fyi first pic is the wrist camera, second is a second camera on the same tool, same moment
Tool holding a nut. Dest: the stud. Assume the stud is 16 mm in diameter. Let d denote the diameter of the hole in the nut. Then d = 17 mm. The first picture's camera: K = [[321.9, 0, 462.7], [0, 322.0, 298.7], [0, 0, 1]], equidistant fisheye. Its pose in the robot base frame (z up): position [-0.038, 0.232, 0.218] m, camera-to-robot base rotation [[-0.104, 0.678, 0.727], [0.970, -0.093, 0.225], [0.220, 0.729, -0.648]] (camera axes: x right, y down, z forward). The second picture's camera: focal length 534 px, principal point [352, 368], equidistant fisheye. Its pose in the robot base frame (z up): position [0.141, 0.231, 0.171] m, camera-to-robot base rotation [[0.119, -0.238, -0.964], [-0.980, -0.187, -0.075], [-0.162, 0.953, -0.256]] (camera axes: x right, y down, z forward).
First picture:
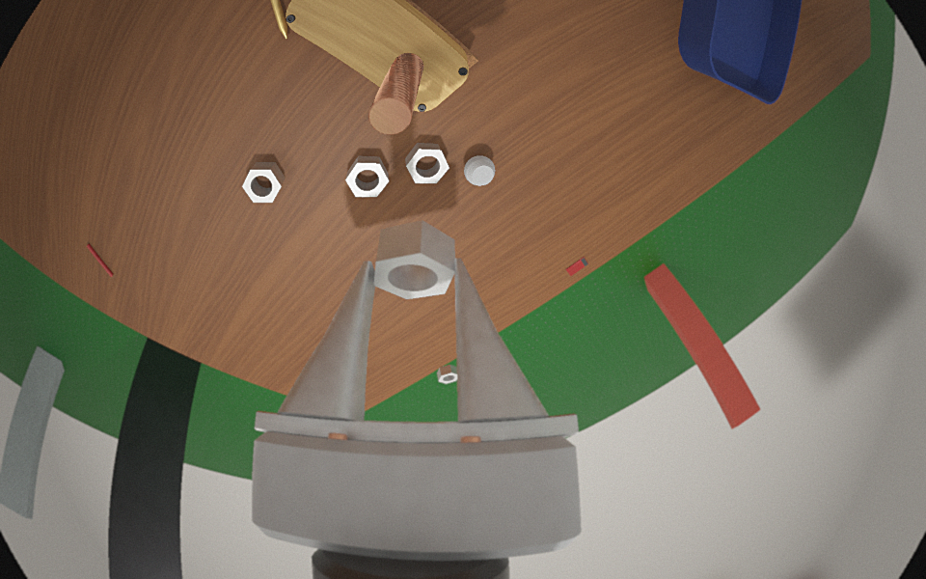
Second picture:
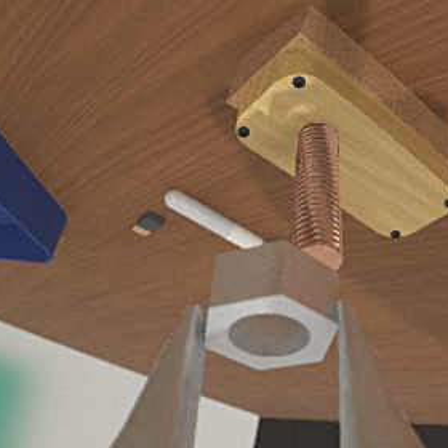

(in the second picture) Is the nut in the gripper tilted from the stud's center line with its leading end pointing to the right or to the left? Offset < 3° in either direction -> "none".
none
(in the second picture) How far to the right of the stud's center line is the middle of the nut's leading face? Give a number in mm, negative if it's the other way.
-11.2
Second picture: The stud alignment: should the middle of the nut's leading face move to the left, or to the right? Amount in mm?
11.2 mm right
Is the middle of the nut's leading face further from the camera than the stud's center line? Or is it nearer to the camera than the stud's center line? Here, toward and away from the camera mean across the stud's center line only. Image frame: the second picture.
Nearer
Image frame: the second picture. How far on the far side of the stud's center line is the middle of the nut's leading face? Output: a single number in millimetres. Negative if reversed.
-34.1
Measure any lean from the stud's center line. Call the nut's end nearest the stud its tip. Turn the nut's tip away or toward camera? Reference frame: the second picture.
toward
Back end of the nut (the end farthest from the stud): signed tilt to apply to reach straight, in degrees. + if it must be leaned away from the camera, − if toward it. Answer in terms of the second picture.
2°
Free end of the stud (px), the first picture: [389, 117]
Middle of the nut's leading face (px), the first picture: [414, 246]
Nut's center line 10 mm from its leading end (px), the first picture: [413, 269]
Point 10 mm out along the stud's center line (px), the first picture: [384, 130]
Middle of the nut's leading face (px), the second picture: [272, 283]
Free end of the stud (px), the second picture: [317, 262]
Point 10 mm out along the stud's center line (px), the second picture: [317, 289]
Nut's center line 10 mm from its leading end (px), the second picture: [269, 321]
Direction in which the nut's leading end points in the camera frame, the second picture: [-0.03, -0.88, 0.47]
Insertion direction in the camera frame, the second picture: [-0.04, -0.90, 0.44]
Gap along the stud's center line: 32.1 mm
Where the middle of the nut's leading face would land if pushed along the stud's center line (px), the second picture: [278, 180]
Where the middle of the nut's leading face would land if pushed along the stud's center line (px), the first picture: [420, 188]
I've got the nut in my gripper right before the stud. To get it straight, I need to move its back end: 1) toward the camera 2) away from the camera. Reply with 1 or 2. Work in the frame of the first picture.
1
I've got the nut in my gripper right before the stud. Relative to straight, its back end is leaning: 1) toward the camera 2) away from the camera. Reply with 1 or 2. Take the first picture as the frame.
2
